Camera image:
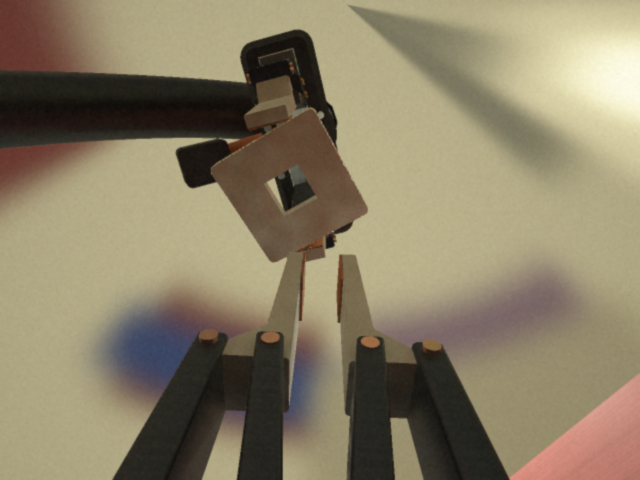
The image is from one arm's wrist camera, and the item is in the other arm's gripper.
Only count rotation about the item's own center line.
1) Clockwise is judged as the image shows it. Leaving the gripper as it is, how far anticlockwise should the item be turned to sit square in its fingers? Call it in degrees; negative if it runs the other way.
-16
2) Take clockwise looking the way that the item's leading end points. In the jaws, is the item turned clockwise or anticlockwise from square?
Clockwise
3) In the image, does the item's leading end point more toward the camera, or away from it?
Toward
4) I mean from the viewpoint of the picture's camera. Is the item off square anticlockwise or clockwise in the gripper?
Anticlockwise
